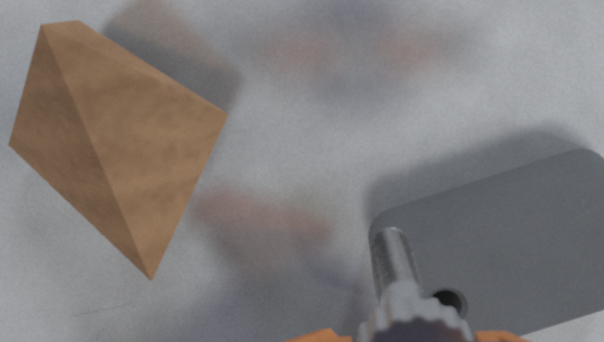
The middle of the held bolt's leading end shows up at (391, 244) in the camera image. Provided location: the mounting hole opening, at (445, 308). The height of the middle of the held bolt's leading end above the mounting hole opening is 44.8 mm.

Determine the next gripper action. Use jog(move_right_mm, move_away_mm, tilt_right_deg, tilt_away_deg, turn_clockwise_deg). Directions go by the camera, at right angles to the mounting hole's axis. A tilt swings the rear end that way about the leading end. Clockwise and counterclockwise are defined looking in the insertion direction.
jog(8.5, 40.1, 0, 0, 0)
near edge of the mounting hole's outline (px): (441, 293)
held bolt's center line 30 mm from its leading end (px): (404, 312)
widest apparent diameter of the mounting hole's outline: 35 px
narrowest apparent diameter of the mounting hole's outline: 32 px
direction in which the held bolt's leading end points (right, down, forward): [-0.04, -0.20, 0.98]
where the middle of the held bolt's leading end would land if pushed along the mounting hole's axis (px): (378, 177)
